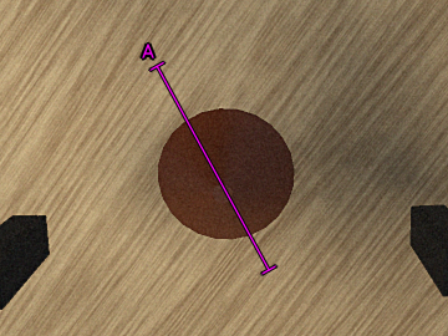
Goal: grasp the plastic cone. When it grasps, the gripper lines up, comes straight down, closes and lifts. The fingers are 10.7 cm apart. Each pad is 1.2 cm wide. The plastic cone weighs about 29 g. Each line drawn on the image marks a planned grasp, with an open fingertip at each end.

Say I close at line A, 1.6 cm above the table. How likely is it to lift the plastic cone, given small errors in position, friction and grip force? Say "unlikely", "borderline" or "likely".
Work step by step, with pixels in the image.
Open fingertips: (157, 66) and (268, 269)
Way in: clear.
The fingers overlap it by 0.9 cm from their tips.
They meet a corner or a slope.
That's too steep for friction to hold.
Answer: unlikely
